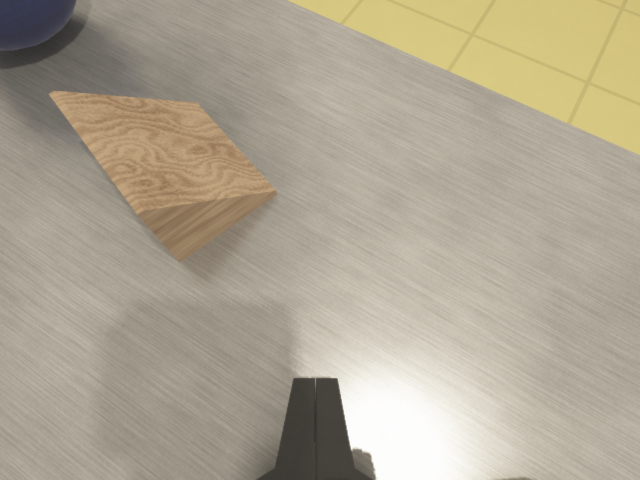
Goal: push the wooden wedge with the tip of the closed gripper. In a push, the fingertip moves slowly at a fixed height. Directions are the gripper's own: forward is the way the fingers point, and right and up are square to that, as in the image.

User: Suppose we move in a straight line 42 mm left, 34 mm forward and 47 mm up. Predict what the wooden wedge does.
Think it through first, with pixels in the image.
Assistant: The push goes from (315, 394) to (197, 217).
In the image, it goes mostly up.
The center of mass is at (164, 168). Projected to the push's height, it's at (170, 178).
The push's line passes through the center of mass.
Pushing up, through the center of mass, slides it with almost no turn.
Answer: It slides along with almost no turn.
